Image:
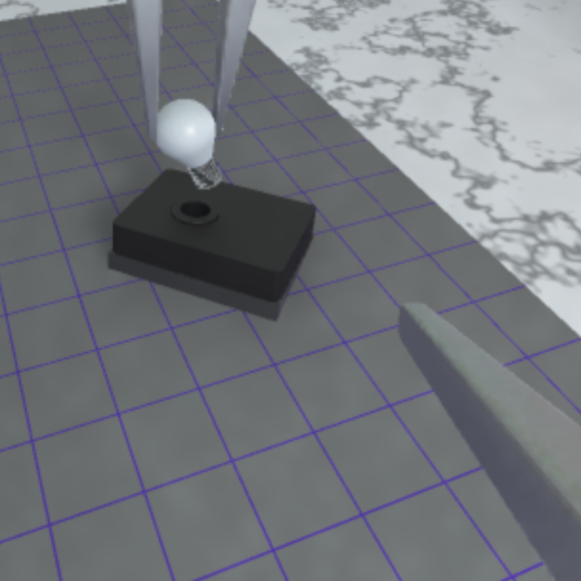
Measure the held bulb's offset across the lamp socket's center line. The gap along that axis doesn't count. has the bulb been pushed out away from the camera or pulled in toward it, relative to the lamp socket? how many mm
pushed out away from the camera, 3.2 mm

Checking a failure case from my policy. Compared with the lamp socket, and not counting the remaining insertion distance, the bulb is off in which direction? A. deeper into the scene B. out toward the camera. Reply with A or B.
A

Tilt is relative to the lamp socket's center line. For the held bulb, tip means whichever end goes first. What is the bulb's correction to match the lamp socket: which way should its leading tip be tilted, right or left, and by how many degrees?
Left, 25 degrees

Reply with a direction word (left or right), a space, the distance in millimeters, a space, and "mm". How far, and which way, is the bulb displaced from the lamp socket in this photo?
right 5.1 mm

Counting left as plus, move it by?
5.1 mm

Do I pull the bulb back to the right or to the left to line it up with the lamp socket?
left

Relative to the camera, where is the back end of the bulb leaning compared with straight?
Toward the camera

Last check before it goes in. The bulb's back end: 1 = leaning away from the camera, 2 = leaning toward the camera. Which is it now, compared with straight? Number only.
2
